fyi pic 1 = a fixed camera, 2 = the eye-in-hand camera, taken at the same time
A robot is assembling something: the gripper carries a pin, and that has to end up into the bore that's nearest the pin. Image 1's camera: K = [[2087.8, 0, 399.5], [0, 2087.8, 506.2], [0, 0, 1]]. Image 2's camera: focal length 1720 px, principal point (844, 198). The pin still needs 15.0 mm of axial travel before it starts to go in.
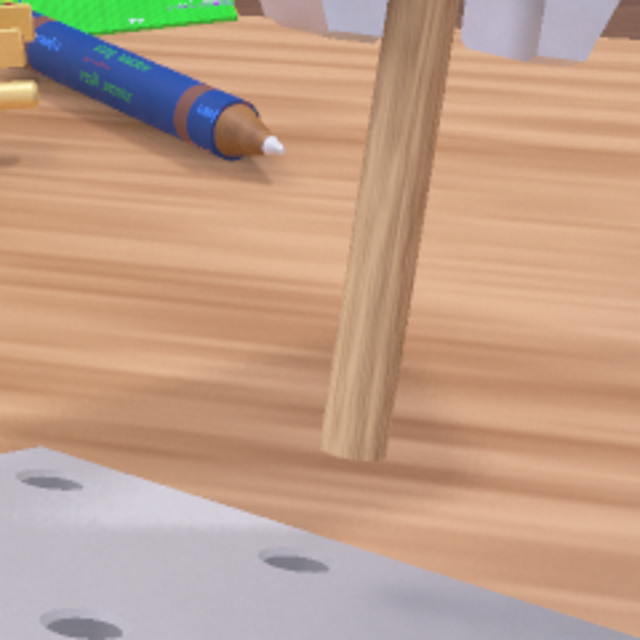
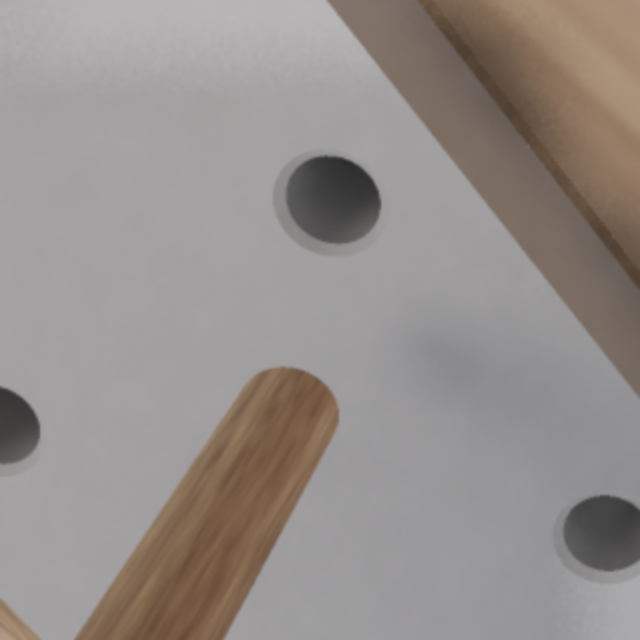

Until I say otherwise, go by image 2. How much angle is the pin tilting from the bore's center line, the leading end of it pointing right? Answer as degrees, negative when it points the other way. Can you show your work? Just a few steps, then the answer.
Leading end at (289, 411)
20 mm back along its center line: (191, 573)
If it were straight, that would be at (185, 573)
The difference has a component of 6.3 px right
At about 16.9 px/mm, that's 6.3 / 16.9 = 0.4 mm
Its tail end leans asin(0.4 / 20) = 1° that way, so its leading end points left
Answer: -1

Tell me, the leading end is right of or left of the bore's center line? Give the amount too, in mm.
right, 0.3 mm

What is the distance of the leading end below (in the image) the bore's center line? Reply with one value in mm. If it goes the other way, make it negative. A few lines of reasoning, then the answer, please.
Leading end at (289, 411), bore at (330, 203)
Gap along the axis ≈ 15.0 mm
Pushed straight in, it lands at (347, 319)
Its miss has a component of 116.3 px down in the image
Scale that way ≈ 12.04 px/mm
Offset = 116.3 / 12.04 = 9.7 mm
Answer: 9.7

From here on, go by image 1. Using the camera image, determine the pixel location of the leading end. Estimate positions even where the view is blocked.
(352, 451)

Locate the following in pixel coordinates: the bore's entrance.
(297, 559)

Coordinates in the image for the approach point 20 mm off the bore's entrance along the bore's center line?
(321, 381)

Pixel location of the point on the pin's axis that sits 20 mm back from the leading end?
(382, 261)

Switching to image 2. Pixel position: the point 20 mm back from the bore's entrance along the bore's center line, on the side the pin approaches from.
(243, 316)

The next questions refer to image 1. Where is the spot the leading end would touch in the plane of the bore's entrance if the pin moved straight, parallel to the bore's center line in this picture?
(333, 588)

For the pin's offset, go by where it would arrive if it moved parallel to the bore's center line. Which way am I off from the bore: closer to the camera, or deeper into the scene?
Closer to the camera.

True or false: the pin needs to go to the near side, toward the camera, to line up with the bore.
False
